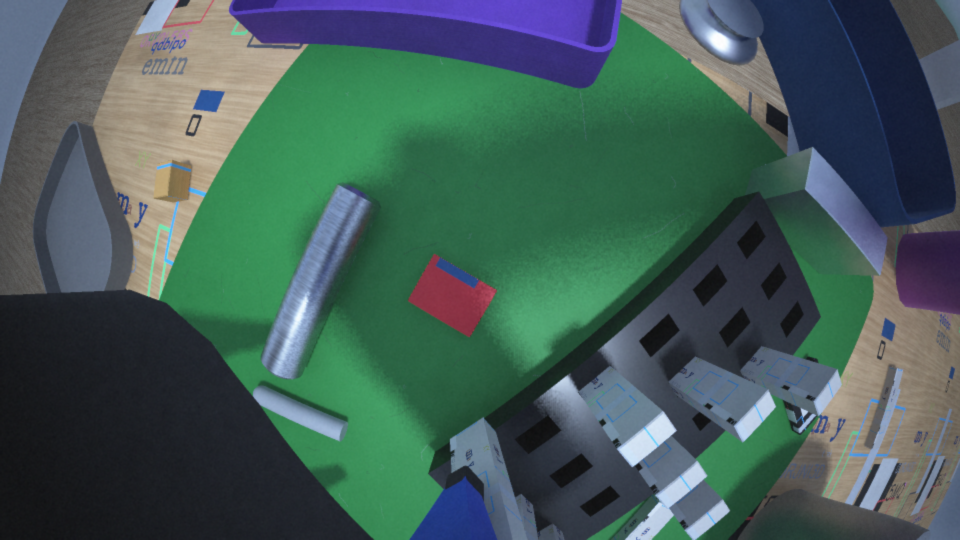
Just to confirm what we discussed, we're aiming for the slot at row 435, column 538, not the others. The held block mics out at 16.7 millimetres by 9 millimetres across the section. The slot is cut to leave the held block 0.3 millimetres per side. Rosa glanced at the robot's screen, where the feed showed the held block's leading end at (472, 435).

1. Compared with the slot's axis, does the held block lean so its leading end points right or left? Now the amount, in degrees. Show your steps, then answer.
Leading end at (472, 435)
30 mm back along its center line: (480, 478)
If it were straight, that would be at (468, 473)
The difference has a component of 11.2 px right
At about 2.97 px/mm, that's 11.2 / 2.97 = 3.8 mm
Its tail end leans asin(3.8 / 30) = 7° that way, so its leading end points left
Final answer: 7 degrees left

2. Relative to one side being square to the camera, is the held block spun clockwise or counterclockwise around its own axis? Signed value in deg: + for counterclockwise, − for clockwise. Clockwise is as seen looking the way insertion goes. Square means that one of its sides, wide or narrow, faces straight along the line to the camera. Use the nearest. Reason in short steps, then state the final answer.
Across its leading end, its midline runs from (457, 445) to (488, 424)
Square to the camera, that would run from (453, 437) to (491, 432)
So it's rolled about 29° counterclockwise
Final answer: +29

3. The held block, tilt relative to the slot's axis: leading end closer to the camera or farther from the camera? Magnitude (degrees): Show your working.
Leading end at (472, 435)
30 mm back along its center line: (480, 478)
If it were straight, that would be at (468, 473)
The difference has a component of 5.7 px farther from the camera
At about 2.39 px/mm, that's 5.7 / 2.39 = 2.4 mm
Its tail end leans asin(2.4 / 30) = 5° that way, so its leading end points closer to the camera
Final answer: 5 degrees closer

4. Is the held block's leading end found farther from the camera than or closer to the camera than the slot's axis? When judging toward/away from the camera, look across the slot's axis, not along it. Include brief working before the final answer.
Leading end at (472, 435), slot at (538, 435)
Gap along the axis ≈ 1.2 mm
Pushed straight in, it lands at (473, 433)
Its miss has a component of 6.2 px closer to the camera
Scale that way ≈ 2.09 px/mm
Offset = 6.2 / 2.09 = 3.0 mm
Final answer: Closer

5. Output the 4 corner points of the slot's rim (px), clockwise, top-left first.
(514, 439), (548, 414), (561, 430), (528, 454)

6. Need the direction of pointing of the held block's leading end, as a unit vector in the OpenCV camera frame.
[-0.10, -0.08, 0.99]

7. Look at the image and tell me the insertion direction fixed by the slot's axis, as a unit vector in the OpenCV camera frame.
[0.03, -0.01, 1.00]
